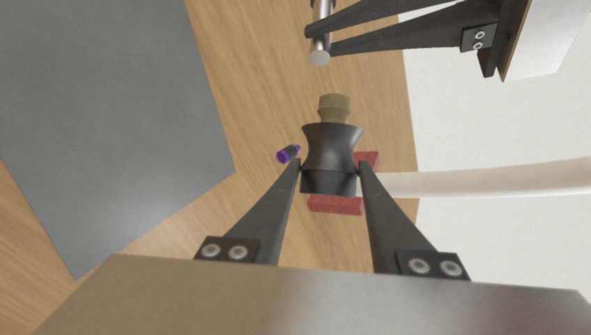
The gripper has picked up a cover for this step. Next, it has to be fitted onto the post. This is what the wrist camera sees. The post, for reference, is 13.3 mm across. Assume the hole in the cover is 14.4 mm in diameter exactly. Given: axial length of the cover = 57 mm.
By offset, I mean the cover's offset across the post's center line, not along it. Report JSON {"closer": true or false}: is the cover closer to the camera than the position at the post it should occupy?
{"closer": false}

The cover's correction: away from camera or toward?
Toward the camera.

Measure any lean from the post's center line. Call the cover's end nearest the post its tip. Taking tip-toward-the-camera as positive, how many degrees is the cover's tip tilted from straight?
17 degrees

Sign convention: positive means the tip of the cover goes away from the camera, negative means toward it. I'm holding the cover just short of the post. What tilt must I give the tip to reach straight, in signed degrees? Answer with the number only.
17

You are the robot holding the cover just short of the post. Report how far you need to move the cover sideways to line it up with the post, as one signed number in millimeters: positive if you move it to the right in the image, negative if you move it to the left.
-10.2 mm

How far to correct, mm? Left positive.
10.2 mm

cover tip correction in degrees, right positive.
-2

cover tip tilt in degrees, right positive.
2
